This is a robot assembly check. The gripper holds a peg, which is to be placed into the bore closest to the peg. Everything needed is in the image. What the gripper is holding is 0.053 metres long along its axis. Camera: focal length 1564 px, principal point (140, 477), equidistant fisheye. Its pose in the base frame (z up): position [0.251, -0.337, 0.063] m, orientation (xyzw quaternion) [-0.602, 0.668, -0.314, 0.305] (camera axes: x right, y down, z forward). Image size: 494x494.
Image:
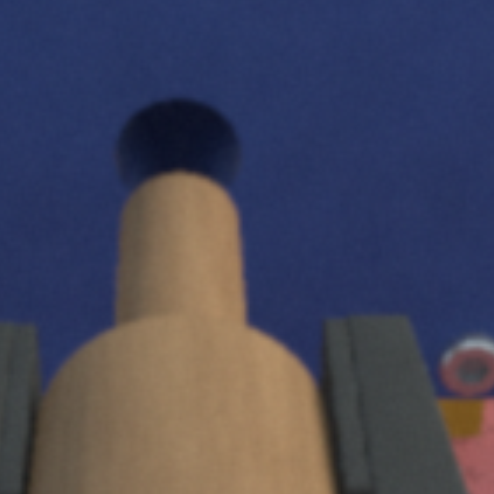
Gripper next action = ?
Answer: It's lined up and straight, so guide it straight in.
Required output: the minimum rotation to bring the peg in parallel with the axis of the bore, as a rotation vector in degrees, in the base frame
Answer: [0, 0, 0]
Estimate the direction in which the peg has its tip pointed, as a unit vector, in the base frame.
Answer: [0.99, -0.10, 0.00]
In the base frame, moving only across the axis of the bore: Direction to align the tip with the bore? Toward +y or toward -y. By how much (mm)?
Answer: 0.0 mm
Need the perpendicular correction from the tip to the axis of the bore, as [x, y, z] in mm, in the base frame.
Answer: [0.0, 0.0, 0.4]
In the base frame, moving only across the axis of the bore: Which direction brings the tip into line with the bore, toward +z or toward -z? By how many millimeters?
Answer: +z, 0.4 mm
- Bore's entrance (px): (178, 156)
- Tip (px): (179, 226)
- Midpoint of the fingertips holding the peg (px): (180, 394)
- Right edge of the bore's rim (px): (241, 155)
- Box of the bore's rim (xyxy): [114, 98, 241, 211]
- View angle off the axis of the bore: 26 degrees
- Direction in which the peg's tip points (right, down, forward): [0.01, -0.62, 0.79]
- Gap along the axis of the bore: 12.5 mm
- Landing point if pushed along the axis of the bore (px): (177, 160)
